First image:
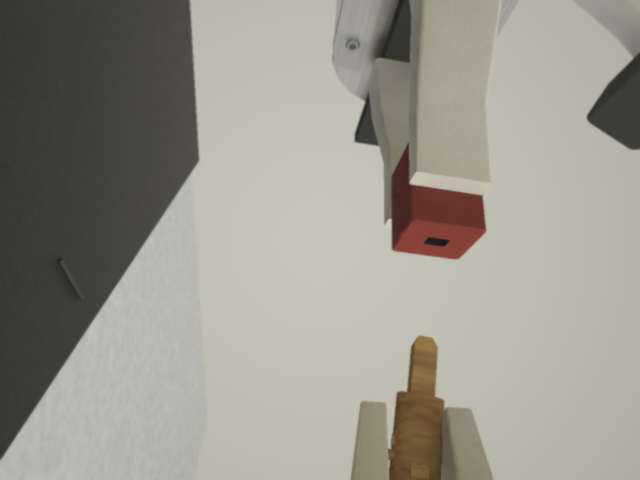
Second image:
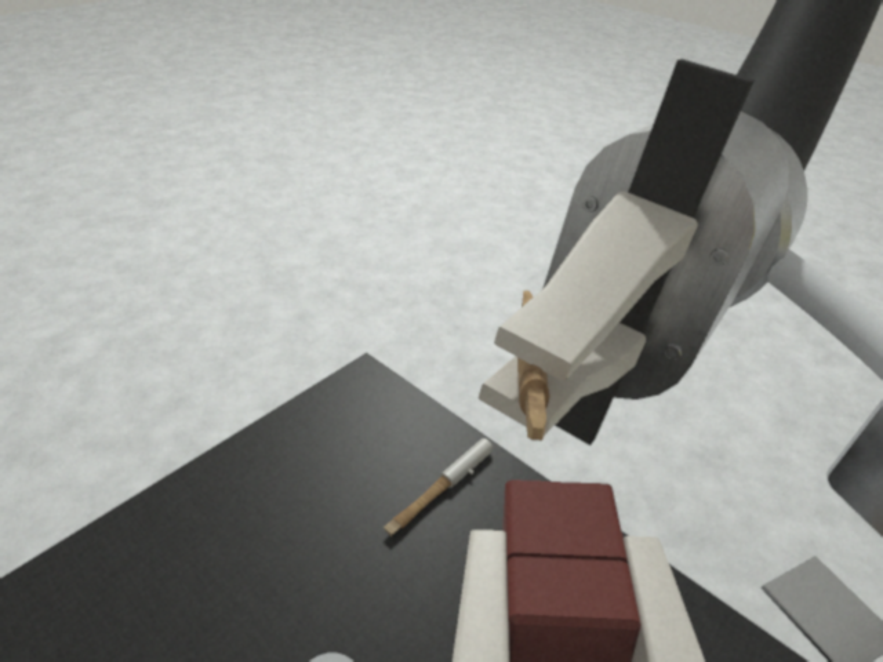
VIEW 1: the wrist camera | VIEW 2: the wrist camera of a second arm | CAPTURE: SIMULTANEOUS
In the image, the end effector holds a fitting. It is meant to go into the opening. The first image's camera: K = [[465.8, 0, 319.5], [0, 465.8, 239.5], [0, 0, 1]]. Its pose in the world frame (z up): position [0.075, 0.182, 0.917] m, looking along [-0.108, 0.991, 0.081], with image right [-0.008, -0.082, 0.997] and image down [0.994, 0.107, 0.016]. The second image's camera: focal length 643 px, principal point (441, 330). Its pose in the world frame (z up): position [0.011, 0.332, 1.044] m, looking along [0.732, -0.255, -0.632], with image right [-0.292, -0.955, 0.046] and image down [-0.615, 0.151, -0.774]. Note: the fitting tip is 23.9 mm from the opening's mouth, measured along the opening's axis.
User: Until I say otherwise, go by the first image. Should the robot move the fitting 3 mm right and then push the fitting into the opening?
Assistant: No. Swing the fitting's rear end 5° right and 3° away from the camera, pivoting on its tip. Roll it 3° clockwise, as seen from its rear end. Then make that move, and guide it straight in.
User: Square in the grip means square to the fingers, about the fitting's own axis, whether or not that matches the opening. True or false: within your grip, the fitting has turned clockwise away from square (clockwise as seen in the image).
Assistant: True
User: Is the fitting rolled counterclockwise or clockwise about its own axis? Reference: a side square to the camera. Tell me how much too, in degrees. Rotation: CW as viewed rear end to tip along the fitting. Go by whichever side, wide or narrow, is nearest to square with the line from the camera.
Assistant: 15° clockwise
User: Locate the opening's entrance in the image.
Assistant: (436, 242)
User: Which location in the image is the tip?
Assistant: (424, 337)
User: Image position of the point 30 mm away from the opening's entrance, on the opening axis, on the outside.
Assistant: (442, 365)
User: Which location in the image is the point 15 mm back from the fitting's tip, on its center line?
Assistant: (419, 407)
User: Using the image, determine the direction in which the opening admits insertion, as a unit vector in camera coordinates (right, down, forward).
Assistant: [0.08, -0.88, 0.46]
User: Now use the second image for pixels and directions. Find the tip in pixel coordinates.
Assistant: (537, 434)
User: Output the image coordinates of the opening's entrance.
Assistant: (554, 519)
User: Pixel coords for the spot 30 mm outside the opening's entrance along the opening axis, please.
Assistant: (542, 402)
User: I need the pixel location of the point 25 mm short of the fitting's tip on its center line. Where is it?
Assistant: (531, 369)
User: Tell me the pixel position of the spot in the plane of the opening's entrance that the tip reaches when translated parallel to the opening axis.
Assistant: (545, 532)
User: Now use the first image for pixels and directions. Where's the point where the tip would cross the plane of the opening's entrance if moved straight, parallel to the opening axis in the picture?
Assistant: (422, 242)
